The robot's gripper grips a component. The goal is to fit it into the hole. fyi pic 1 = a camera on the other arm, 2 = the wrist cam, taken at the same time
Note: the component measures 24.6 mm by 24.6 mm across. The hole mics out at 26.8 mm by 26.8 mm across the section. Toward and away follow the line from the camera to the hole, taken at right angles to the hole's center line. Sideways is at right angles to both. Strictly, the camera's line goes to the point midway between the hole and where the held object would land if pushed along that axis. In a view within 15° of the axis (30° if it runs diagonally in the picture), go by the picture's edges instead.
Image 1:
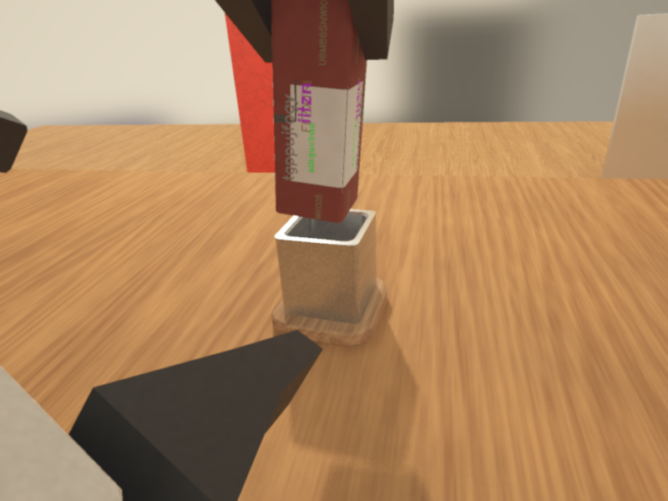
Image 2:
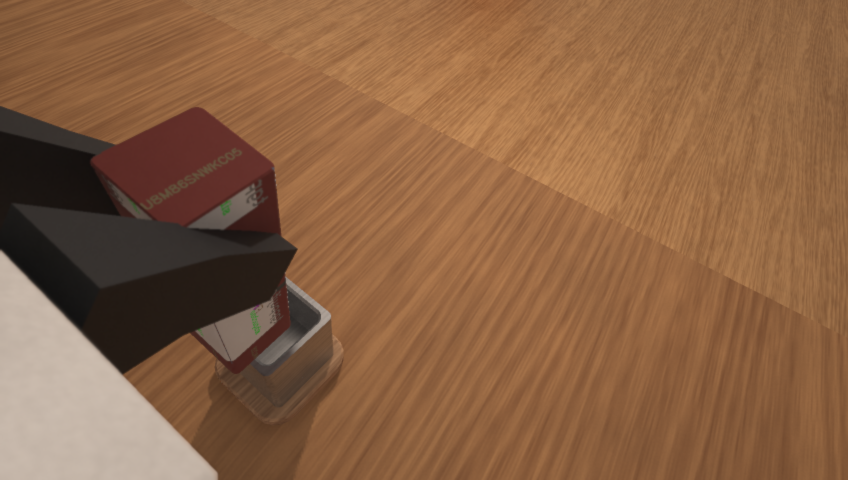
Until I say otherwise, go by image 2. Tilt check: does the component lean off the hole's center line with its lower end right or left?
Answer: left
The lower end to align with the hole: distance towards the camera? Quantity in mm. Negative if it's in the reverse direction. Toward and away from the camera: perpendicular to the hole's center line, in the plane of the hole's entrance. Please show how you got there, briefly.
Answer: Image 2: lower end at [240, 326], hole at [271, 319]
Image 1: lower end at [318, 205], hole at [327, 223]
Let g be the gap along the axis, d the offset away from image 2's camera, and s the offset to the right in image 2
s ≈ -10.5 mm
In image 2 it looks 0.8 mm out along the axis: 0.49 g + 0.87 d + 0.05 s = 0.8
In image 1 it looks 7.0 mm out along the axis: 0.91 g + 0.28 d + 0.3 s = 7.0
Solving: g = 12.9 mm, d = -5.8 mm
=> -5.8
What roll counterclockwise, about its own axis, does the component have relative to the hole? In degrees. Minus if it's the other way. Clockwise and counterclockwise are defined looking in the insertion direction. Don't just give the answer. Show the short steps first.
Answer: Across its lower end, its midline runs from [211, 351] to [267, 303]
Matched to the hole, that would run from [211, 351] to [268, 304]
So it's rolled about 1° counterclockwise
=> 1
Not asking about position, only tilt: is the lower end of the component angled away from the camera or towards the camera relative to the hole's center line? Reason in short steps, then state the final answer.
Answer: Lower end at [240, 326]
50 mm back along its center line: [215, 249]
If it were straight, that would be at [203, 238]
The difference has a component of 13.8 px towards the camera
At about 3.01 px/mm, that's 13.8 / 3.01 = 4.6 mm
Its rear end leans asin(4.6 / 50) = 5° that way, so its lower end points away from the camera
=> away
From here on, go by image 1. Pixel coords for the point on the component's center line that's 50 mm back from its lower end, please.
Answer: [321, 58]
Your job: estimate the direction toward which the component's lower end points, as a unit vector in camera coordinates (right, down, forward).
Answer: [-0.04, 0.87, 0.49]
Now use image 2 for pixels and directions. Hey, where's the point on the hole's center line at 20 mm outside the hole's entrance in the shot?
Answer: [263, 292]
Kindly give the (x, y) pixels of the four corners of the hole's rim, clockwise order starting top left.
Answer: [218, 321], [274, 277], [322, 316], [267, 366]
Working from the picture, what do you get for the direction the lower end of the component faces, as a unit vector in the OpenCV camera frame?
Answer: [-0.20, 0.55, 0.81]
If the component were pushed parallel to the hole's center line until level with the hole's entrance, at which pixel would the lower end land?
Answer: [247, 342]
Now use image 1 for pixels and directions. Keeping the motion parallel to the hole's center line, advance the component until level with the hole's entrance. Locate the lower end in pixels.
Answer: [320, 236]
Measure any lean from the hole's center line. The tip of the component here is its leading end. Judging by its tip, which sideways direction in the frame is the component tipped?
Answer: Left
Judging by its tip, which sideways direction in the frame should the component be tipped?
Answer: Right
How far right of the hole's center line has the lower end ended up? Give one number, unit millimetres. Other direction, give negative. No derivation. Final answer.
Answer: -3.1
